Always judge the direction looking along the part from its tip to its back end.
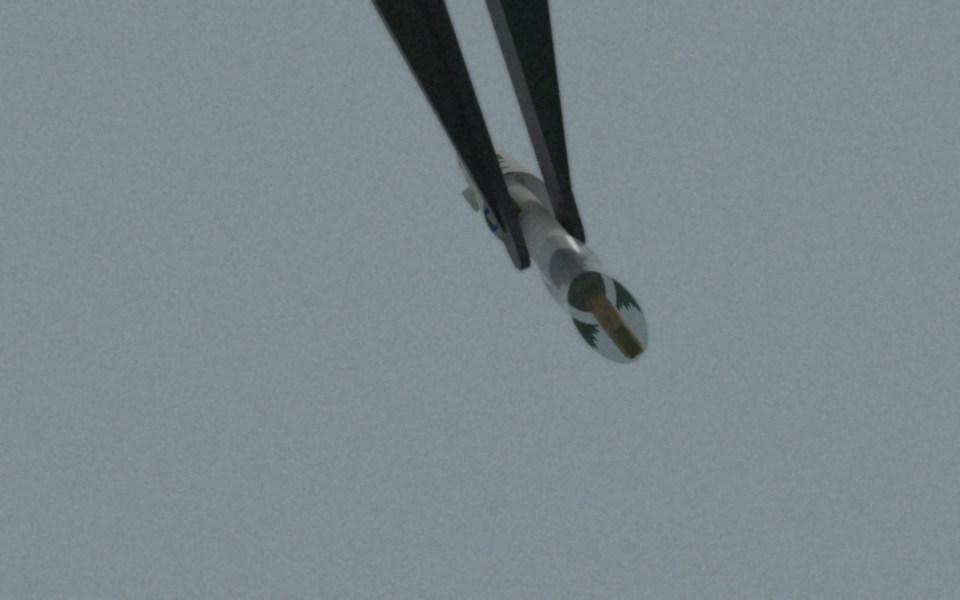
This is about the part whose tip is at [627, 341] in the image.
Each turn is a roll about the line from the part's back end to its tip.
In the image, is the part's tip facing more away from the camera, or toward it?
toward

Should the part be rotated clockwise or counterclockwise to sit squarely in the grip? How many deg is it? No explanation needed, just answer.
clockwise, 19 degrees

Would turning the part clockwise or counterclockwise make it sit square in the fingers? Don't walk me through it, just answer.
clockwise
